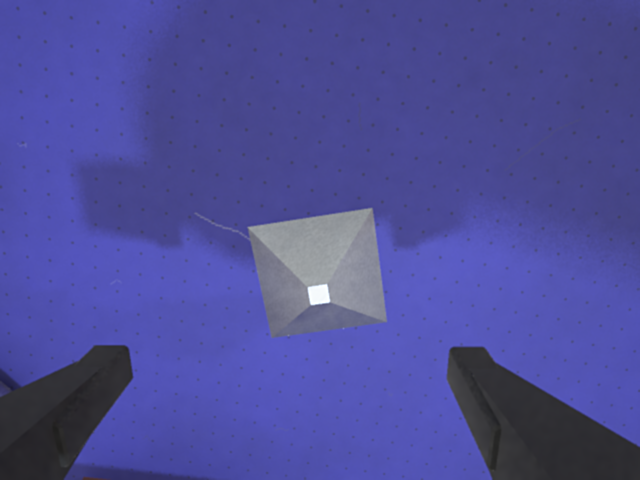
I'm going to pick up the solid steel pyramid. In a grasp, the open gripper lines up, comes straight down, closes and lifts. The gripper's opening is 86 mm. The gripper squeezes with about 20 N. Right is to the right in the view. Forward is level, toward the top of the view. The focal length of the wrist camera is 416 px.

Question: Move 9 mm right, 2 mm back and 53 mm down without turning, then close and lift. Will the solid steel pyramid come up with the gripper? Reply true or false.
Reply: false
